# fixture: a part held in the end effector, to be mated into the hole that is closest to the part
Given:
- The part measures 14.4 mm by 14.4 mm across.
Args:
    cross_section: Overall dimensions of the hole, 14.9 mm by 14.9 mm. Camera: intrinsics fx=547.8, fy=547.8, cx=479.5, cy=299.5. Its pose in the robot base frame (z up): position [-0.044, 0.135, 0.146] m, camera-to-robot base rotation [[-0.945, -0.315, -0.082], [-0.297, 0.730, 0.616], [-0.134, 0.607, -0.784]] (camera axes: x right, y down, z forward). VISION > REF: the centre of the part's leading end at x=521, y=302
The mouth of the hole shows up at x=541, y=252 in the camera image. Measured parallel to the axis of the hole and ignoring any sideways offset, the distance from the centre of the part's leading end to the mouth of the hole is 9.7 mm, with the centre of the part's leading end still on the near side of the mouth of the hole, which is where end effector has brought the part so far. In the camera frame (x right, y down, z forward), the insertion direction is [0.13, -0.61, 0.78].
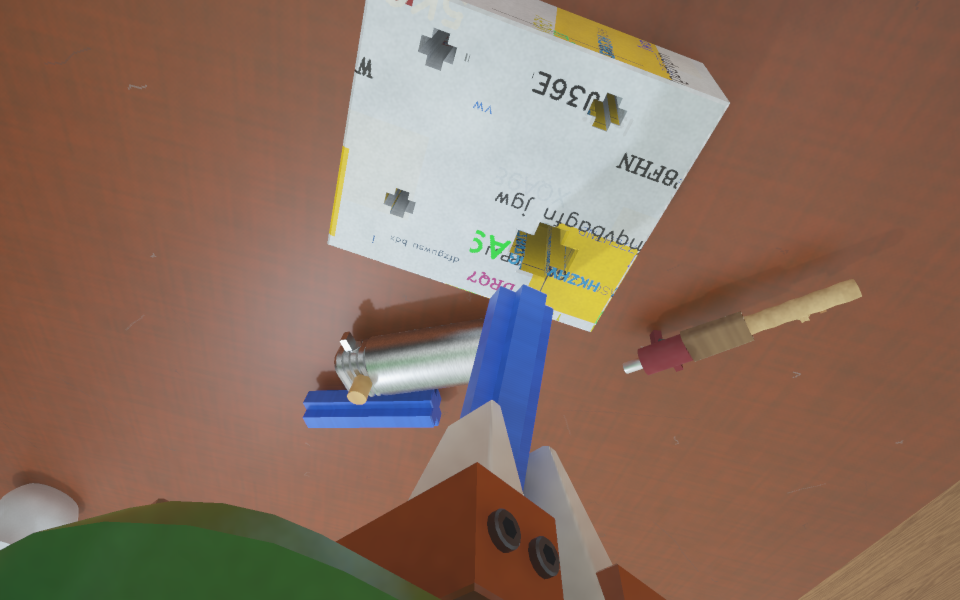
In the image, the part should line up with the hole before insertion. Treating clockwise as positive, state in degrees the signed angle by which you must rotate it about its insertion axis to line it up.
-8°
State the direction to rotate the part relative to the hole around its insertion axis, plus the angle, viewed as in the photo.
counterclockwise, 8°
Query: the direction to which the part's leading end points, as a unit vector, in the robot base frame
[0.01, -0.30, -0.95]
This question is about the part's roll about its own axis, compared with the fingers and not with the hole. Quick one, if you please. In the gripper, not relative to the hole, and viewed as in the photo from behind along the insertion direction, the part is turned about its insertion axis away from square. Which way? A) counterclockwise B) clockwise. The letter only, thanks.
A
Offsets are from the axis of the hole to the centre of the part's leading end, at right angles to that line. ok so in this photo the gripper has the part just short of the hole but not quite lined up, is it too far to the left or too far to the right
too far to the left
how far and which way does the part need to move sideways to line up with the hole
4 mm right
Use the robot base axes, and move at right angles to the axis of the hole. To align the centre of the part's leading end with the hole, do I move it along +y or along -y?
-y
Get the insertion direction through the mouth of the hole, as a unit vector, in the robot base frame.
[0.00, 0.00, -1.00]
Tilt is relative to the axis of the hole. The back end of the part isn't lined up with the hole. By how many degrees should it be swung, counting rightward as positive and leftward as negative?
+4°
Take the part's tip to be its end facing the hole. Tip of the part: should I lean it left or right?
Left.
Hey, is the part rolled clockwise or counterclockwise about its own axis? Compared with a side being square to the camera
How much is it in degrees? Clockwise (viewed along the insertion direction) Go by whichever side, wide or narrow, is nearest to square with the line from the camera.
20° clockwise
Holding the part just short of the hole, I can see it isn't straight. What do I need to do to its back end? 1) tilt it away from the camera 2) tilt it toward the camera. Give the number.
2
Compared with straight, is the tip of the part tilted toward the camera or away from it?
The tip is tilted 17° toward the camera.
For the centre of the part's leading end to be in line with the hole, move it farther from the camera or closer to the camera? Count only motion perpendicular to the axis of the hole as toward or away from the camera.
Closer
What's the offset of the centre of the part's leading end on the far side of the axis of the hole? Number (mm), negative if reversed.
+9
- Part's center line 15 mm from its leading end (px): x=510, y=354
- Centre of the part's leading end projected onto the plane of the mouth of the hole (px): x=524, y=279
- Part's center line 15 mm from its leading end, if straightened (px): x=516, y=342
